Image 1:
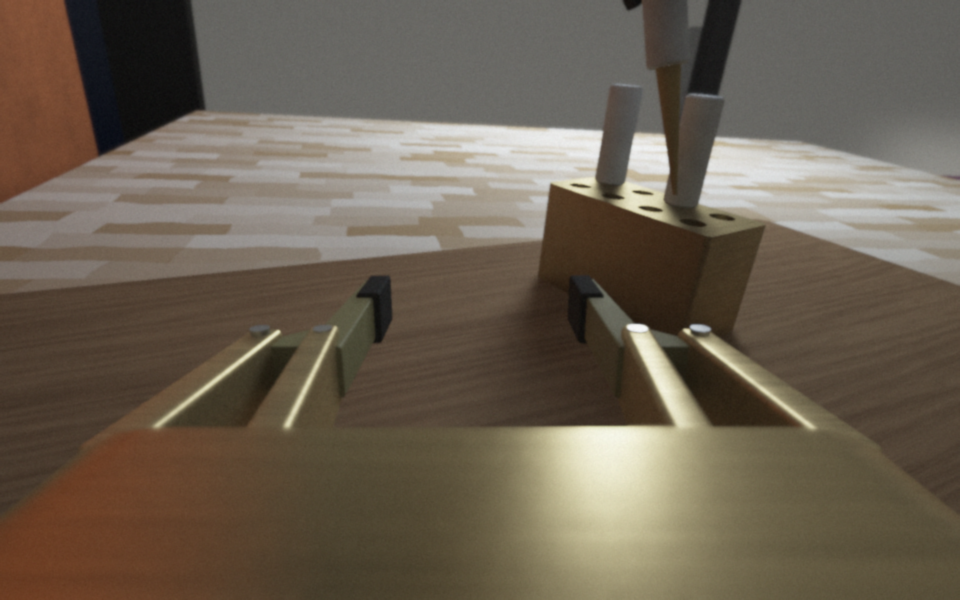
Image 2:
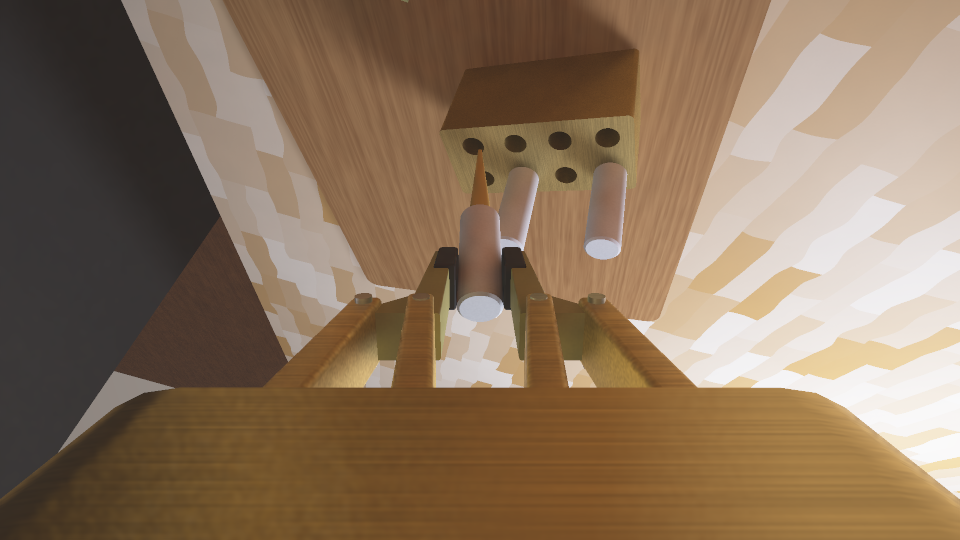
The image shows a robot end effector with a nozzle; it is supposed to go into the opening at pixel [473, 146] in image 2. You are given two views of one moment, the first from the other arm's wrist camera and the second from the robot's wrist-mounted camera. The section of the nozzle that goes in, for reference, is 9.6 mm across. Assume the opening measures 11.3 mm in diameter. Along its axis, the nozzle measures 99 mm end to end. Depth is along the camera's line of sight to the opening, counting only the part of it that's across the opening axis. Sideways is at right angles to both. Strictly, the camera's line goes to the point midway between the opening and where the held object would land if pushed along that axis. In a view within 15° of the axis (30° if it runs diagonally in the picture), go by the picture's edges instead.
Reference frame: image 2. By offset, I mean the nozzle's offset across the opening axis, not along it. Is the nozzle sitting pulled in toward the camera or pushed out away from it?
Pulled in toward the camera, 8.9 mm.

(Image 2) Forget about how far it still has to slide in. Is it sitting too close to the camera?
Yes

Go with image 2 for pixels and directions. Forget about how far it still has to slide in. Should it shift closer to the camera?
No

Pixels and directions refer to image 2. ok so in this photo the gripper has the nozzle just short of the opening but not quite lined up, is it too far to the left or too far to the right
too far to the right

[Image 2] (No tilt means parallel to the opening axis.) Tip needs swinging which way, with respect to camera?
Toward the camera.

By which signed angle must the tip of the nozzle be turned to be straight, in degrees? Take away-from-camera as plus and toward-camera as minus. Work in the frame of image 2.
-13°

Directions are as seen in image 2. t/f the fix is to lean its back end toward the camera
false

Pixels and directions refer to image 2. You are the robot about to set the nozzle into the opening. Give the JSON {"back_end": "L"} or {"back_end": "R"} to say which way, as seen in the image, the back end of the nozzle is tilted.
{"back_end": "R"}
